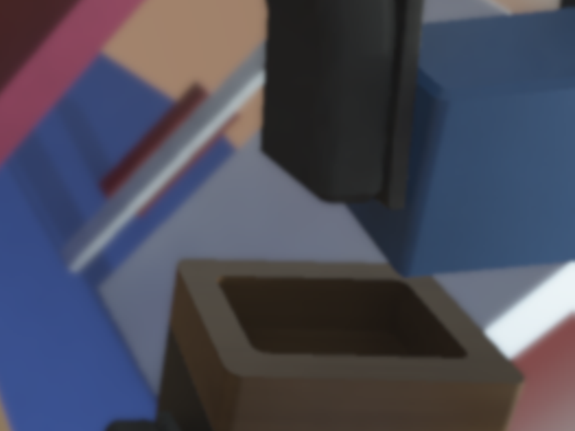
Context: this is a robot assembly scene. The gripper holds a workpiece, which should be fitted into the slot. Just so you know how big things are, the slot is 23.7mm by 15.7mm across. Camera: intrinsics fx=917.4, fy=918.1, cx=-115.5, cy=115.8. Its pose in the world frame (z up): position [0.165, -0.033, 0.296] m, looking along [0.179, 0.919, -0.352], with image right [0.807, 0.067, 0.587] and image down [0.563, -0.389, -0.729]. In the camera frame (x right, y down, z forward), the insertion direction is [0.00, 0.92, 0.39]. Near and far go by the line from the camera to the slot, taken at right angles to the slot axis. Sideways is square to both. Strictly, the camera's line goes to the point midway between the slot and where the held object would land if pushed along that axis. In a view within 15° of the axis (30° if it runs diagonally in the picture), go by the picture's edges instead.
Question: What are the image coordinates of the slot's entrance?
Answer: (334, 314)
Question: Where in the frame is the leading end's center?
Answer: (471, 228)
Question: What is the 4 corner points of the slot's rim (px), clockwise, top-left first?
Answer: (213, 275), (404, 279), (473, 359), (254, 353)
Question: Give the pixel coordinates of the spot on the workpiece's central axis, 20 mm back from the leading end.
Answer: (513, 66)
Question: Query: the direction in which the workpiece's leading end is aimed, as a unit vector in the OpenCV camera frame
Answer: [0.11, 0.86, 0.50]
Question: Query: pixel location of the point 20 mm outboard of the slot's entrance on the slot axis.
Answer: (369, 161)
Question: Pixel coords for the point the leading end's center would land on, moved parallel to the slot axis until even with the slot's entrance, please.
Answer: (442, 329)
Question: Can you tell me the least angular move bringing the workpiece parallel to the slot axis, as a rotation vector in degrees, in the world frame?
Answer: [-6, 6, -4]
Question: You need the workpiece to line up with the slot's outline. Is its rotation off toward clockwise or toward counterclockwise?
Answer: It's off toward counterclockwise.
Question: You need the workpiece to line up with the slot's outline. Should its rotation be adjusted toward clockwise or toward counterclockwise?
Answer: It should be adjusted toward clockwise.
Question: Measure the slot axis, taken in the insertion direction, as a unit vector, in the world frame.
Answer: [0.59, 0.00, -0.81]
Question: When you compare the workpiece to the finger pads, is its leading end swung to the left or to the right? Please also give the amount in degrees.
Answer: Right, 3°
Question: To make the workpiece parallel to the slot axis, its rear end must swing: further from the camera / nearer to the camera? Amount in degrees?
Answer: Further, 9°
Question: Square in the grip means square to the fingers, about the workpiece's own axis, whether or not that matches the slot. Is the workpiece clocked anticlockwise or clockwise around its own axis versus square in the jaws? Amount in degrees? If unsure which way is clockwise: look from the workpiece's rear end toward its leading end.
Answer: 0°
